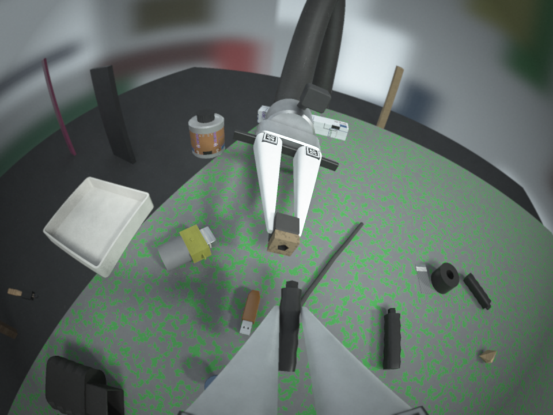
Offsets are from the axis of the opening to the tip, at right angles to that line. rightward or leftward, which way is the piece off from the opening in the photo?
rightward
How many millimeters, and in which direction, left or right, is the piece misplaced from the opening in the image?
7.9 mm, right
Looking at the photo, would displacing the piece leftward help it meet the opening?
Yes
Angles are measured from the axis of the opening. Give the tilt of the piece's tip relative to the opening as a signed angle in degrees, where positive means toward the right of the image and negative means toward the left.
+2°
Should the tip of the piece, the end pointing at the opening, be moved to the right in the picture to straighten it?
No
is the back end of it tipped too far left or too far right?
left
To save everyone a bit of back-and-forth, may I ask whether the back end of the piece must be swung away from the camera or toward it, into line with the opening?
Toward
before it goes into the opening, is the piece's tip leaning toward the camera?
yes
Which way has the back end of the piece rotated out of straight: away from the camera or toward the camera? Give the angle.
Away from the camera, 3°
